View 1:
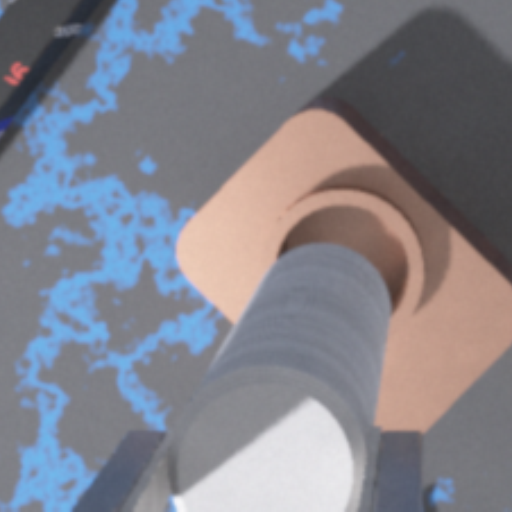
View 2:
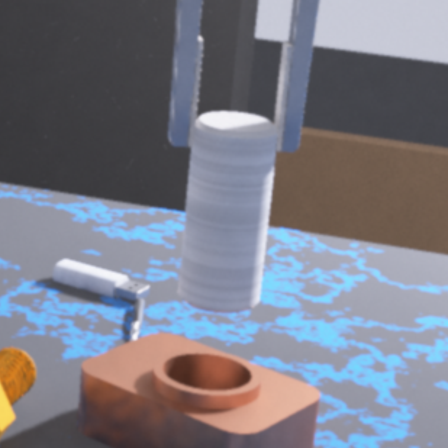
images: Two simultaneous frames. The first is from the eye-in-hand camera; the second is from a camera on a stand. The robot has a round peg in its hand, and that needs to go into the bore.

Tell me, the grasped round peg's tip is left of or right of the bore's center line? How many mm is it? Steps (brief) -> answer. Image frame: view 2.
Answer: Tip at (217, 300), bore at (207, 371)
Gap along the axis ≈ 29.5 mm
Pushed straight in, it lands at (210, 372)
Its miss has a component of 3.3 px right
Scale that way ≈ 2.65 px/mm
Offset = 3.3 / 2.65 = 1.2 mm
Answer: Right, 1.2 mm
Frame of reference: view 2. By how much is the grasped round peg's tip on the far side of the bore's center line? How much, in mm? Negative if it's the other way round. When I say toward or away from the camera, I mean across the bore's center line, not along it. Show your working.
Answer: View 2: tip at (217, 300), bore at (207, 371)
View 1: tip at (323, 308), bore at (342, 271)
Let g be the gap along the axis, d the offset away from view 2's camera, and s the offset to the right in view 2
s ≈ 1.3 mm
In view 2 it looks 26.7 mm out along the axis: 0.92 g + 0.4 d = 26.7
In view 1 it looks 8.7 mm out along the axis: 0.32 g + 0.94 d + 0.12 s = 8.7
Solving: g = 29.4 mm, d = -0.9 mm
Answer: -0.9
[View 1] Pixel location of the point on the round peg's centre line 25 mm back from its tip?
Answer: (307, 353)
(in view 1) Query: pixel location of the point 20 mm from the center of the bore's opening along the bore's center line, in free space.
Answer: (332, 298)
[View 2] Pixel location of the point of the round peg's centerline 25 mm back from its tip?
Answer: (224, 237)
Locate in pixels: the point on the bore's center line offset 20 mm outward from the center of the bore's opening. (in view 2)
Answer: (212, 322)
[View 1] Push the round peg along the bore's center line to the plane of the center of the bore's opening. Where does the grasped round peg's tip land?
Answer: (337, 267)
